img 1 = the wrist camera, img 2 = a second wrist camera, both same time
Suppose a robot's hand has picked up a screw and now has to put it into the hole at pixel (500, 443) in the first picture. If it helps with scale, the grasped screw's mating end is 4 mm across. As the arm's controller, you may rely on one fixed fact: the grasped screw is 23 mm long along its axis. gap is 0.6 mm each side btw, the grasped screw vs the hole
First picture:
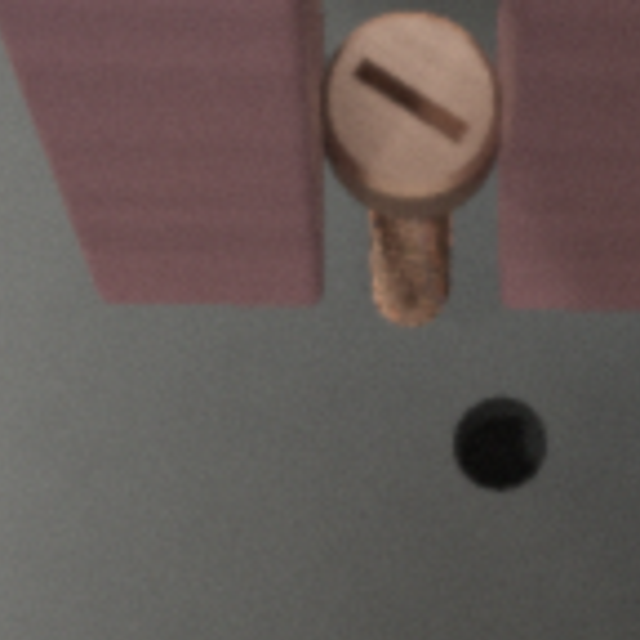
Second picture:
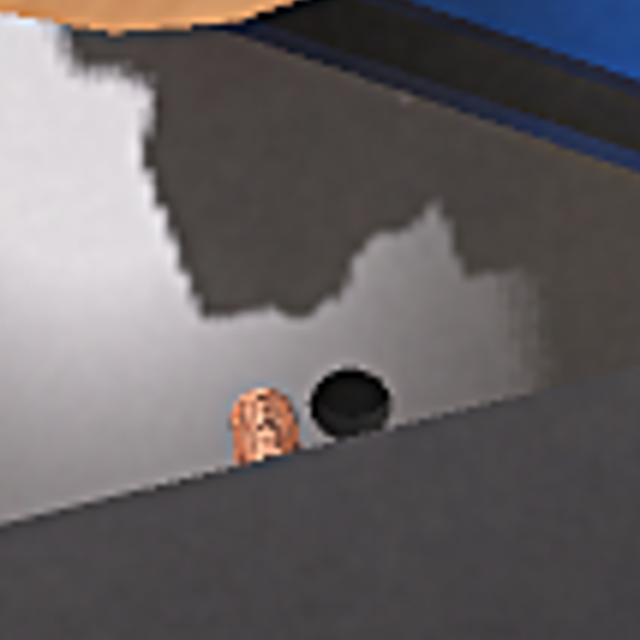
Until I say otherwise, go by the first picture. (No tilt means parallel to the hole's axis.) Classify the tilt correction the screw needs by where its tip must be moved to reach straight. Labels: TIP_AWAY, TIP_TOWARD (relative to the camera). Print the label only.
TIP_TOWARD
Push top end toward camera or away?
away
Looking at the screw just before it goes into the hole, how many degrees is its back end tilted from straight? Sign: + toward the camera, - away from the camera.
+2.7°
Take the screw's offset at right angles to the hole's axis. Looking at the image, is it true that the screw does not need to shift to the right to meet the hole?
No
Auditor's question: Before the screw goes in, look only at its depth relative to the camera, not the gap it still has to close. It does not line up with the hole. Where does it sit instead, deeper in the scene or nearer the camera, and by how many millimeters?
Deeper in the scene, 6.0 mm
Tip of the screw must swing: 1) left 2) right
2
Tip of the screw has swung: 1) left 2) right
1
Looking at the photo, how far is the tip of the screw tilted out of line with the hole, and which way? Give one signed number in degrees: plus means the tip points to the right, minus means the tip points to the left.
-6.1°
